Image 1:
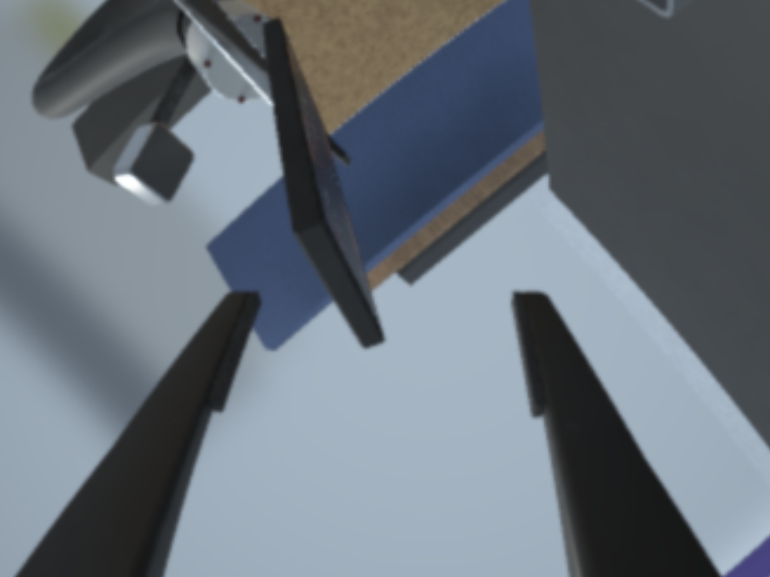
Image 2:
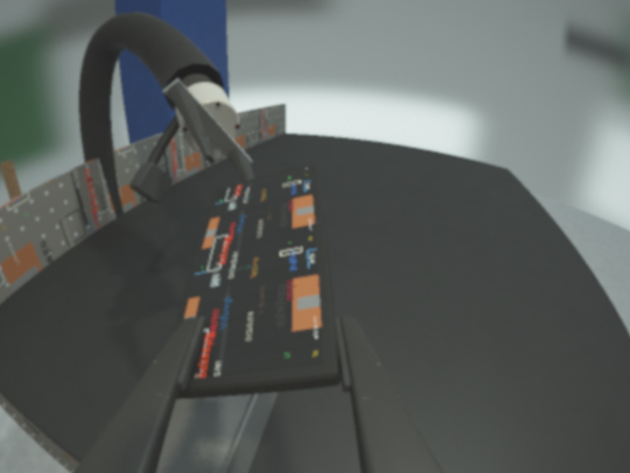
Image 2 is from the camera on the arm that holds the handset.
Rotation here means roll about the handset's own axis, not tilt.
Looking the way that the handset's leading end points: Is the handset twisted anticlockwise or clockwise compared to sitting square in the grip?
anticlockwise
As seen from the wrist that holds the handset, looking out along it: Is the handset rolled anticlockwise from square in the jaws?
yes
